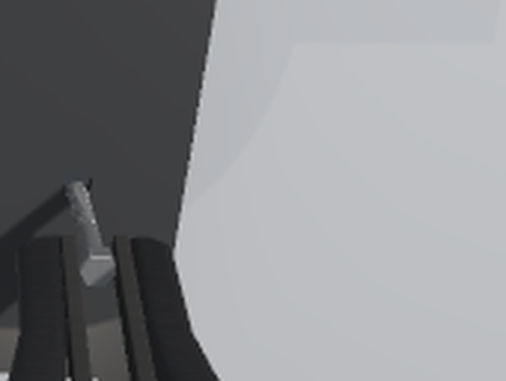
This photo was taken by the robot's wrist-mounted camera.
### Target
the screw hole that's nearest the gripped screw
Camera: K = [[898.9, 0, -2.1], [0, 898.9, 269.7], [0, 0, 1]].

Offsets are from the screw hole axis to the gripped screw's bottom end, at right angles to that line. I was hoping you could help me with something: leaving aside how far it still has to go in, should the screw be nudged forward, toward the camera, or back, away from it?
forward
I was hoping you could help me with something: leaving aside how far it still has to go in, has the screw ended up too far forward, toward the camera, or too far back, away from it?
back
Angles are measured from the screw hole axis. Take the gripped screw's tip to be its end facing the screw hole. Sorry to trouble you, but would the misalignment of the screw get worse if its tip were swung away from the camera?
No
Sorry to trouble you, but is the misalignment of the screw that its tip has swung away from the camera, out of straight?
No
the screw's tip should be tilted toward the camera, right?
no
